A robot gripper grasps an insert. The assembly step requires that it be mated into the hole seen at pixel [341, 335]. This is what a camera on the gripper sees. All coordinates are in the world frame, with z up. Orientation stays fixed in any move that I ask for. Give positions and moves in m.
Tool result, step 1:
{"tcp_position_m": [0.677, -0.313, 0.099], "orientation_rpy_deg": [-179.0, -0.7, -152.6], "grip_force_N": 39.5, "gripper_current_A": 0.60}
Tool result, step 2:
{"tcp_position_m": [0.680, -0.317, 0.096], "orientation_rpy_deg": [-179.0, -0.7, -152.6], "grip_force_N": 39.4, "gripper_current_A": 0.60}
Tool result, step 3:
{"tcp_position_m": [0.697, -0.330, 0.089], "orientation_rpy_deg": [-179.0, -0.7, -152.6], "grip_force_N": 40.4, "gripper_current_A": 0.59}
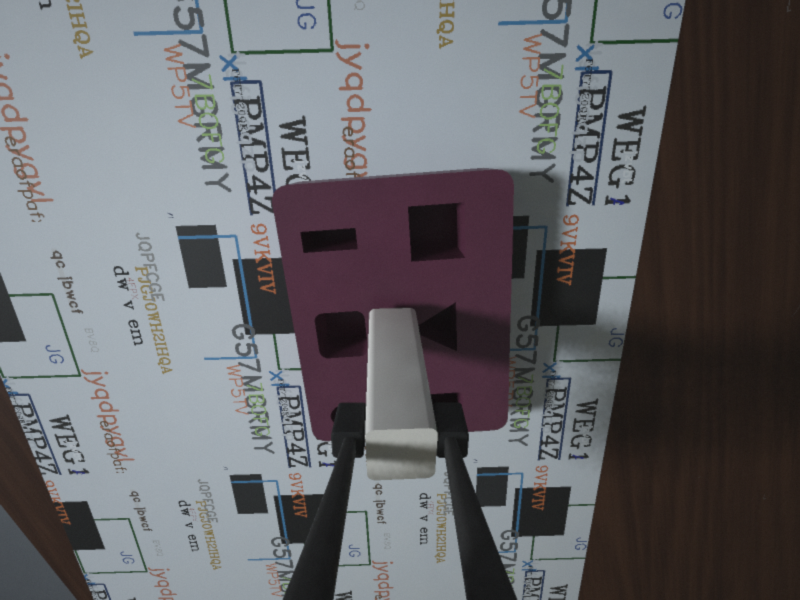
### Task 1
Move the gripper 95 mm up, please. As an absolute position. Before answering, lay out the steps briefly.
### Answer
Now at [0.697, -0.330, 0.089]
Move by [0.000, 0.000, 0.095]
x: 0.697 + 0.000 = 0.697
y: -0.330 + 0.000 = -0.330
z: 0.089 + 0.095 = 0.184
So: [0.697, -0.330, 0.184]
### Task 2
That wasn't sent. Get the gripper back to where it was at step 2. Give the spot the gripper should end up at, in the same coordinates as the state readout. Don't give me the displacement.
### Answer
[0.680, -0.317, 0.096]
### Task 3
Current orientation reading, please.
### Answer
[-179.0, -0.7, -152.6]
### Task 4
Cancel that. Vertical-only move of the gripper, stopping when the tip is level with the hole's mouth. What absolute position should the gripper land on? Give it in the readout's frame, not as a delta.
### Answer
[0.697, -0.330, 0.082]
